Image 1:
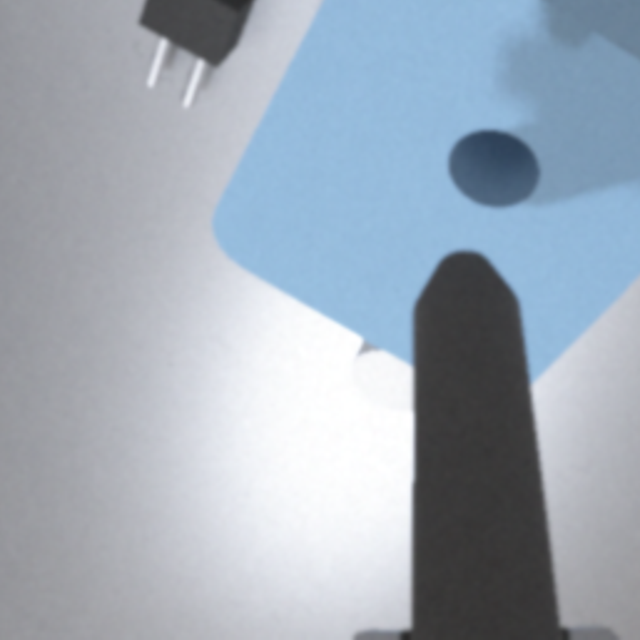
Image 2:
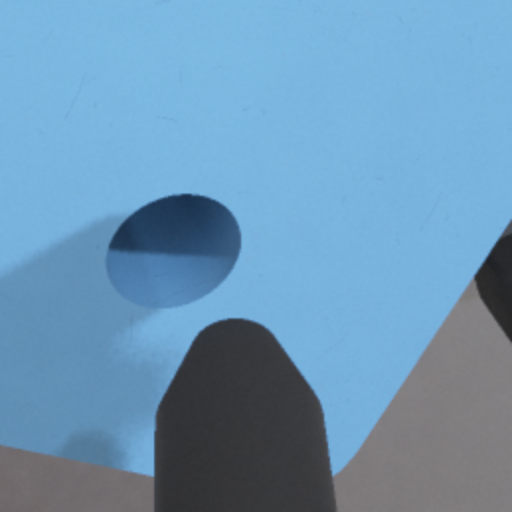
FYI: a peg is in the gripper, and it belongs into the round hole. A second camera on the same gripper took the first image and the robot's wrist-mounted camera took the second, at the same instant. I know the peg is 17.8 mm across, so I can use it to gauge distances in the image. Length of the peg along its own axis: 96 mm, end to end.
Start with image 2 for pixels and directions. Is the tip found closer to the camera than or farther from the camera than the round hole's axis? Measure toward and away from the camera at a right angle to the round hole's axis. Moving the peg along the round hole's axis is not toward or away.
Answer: Closer
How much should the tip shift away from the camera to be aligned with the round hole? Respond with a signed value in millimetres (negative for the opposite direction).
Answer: 5
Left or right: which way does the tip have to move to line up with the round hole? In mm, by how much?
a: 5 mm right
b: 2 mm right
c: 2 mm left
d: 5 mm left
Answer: c
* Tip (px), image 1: [464, 272]
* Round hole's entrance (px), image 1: [493, 169]
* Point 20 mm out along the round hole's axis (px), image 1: [472, 231]
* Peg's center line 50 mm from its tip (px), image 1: [479, 510]
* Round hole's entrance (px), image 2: [174, 252]
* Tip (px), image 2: [234, 353]
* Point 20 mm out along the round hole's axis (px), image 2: [218, 358]
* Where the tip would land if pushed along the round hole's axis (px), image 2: [176, 219]
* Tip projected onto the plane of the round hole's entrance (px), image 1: [490, 190]
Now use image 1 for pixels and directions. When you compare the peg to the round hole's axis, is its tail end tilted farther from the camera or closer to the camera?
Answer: Closer
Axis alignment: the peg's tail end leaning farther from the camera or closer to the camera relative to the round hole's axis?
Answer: Closer
